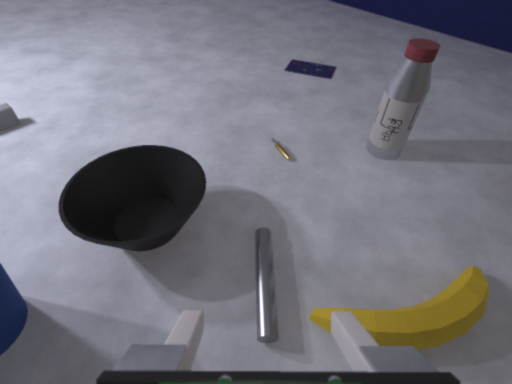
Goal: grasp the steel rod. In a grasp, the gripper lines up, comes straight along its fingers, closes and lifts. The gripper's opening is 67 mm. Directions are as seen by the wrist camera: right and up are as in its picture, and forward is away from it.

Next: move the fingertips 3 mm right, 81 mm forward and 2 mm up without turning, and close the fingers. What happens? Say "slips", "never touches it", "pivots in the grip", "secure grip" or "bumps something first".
never touches it

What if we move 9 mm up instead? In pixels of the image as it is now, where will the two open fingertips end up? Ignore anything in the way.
(203, 305) and (330, 306)

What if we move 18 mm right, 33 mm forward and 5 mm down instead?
(241, 307) and (347, 308)
